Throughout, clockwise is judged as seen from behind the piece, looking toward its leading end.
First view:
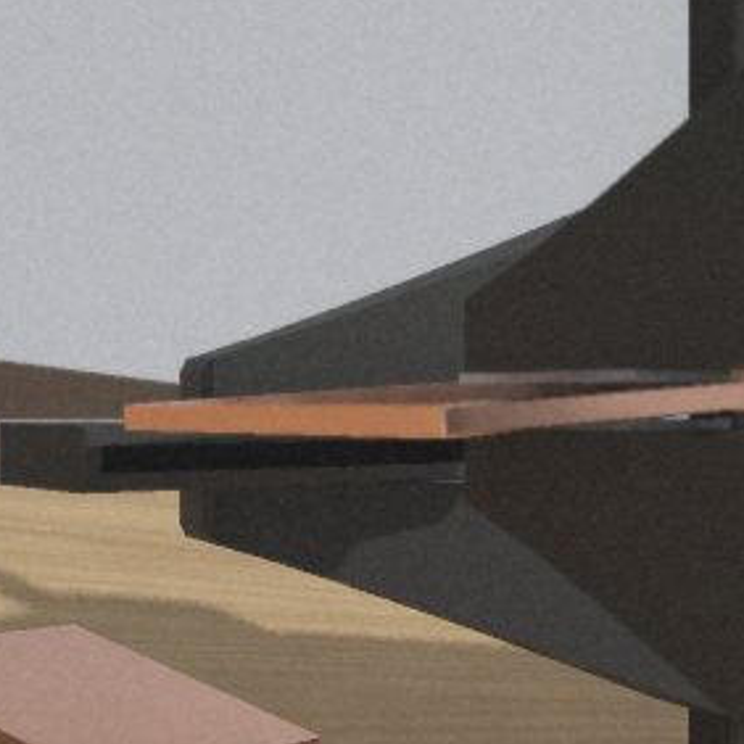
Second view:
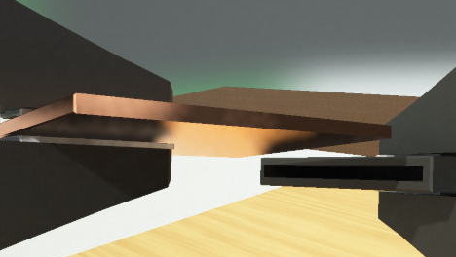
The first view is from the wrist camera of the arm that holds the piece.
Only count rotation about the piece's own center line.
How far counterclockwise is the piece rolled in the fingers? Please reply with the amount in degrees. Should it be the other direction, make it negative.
4
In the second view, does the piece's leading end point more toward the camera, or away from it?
away
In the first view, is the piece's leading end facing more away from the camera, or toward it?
away
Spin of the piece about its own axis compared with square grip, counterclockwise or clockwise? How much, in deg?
counterclockwise, 4°
